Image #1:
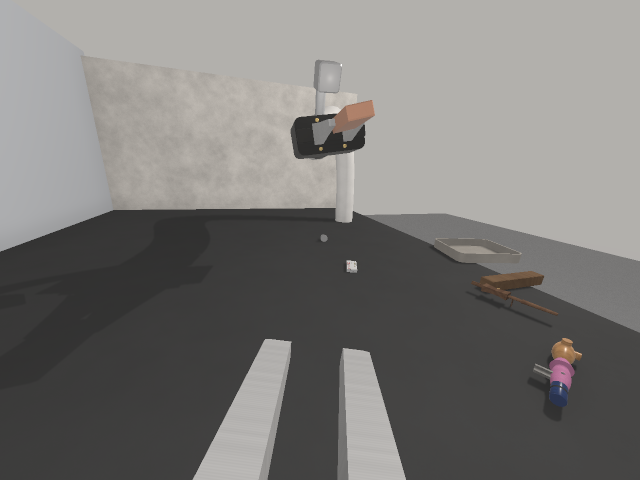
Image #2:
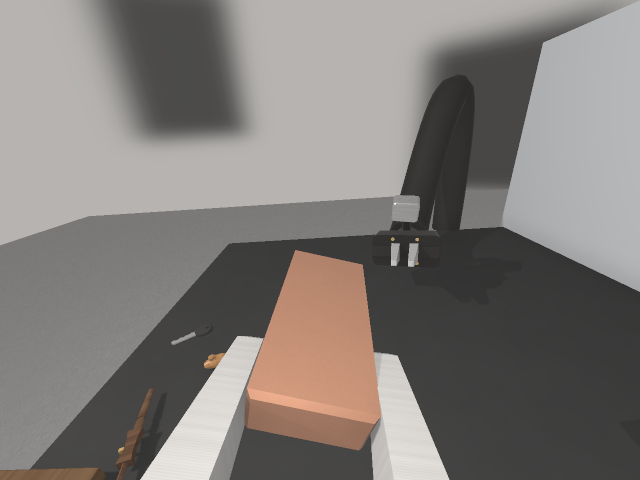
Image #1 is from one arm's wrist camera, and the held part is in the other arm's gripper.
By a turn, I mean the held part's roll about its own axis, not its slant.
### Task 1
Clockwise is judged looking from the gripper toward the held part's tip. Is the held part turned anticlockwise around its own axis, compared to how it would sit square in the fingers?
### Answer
No

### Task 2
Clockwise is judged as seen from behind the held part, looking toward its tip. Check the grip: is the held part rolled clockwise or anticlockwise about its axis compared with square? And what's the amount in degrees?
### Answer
Clockwise, 6.0 deg

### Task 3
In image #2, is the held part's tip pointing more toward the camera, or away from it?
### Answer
Away

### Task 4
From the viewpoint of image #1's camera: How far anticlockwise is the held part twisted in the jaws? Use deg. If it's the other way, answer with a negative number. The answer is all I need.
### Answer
6.0

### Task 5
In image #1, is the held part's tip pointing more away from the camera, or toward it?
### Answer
Toward

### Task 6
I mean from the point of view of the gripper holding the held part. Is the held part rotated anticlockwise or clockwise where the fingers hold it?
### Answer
Clockwise
